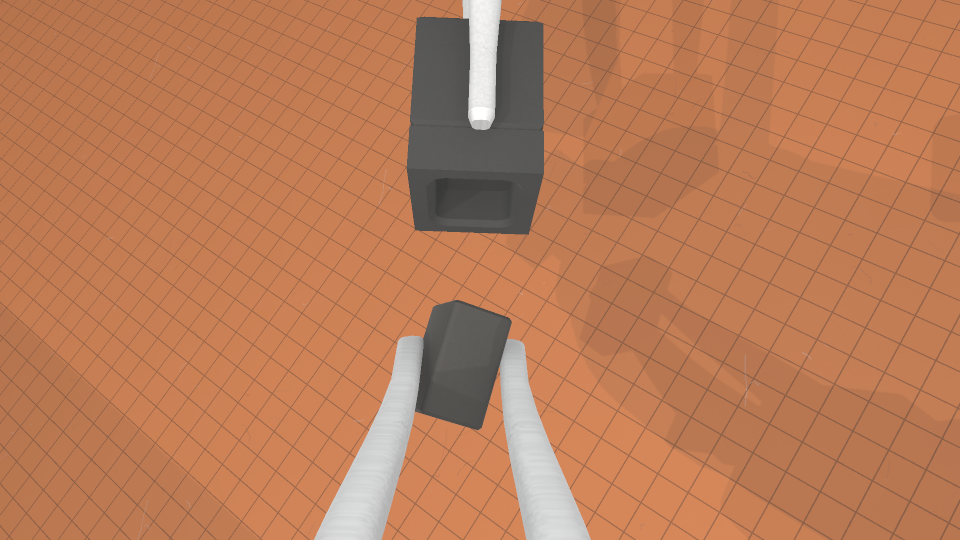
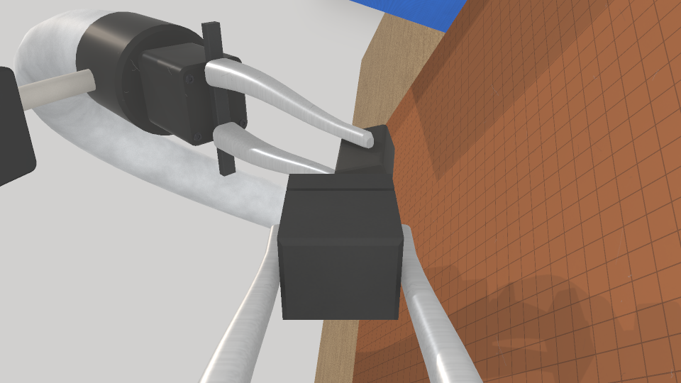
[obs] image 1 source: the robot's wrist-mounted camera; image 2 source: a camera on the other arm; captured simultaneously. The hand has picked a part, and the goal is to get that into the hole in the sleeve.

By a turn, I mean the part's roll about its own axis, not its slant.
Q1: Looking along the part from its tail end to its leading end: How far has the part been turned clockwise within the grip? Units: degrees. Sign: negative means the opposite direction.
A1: 18

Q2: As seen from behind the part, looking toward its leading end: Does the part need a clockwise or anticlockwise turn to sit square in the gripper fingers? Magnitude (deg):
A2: Anticlockwise, 18°
